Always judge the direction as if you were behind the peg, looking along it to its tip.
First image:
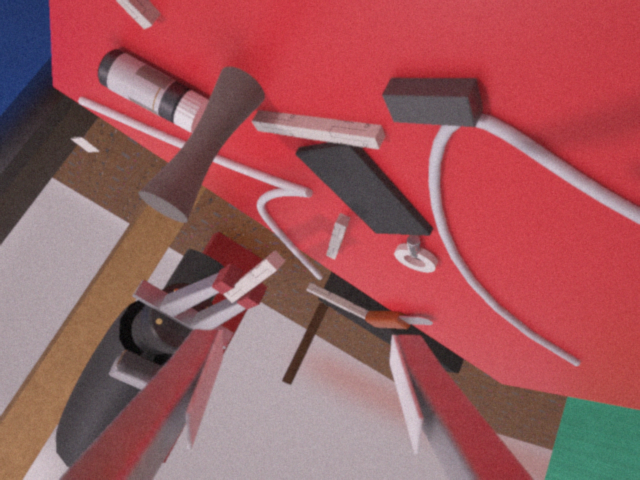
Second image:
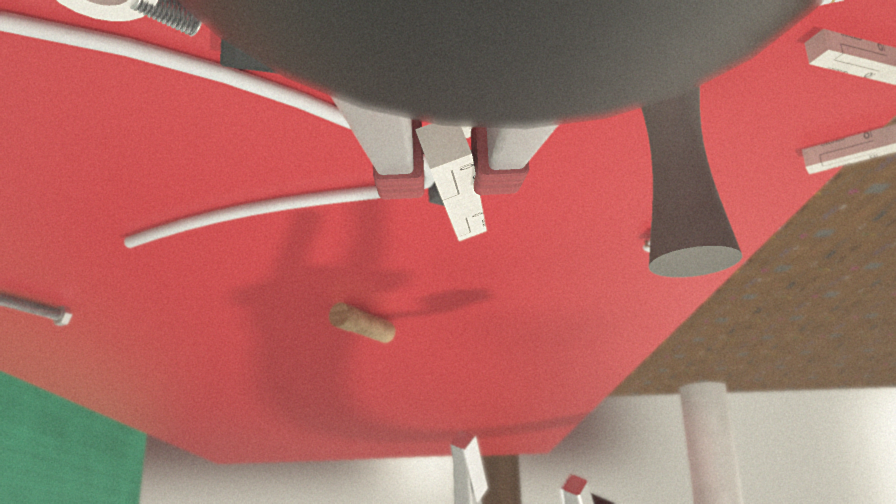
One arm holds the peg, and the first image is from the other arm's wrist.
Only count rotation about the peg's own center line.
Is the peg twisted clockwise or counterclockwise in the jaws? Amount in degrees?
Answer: counterclockwise, 17°

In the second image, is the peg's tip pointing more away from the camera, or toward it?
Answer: away

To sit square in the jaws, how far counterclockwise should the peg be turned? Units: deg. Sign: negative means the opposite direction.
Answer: -17
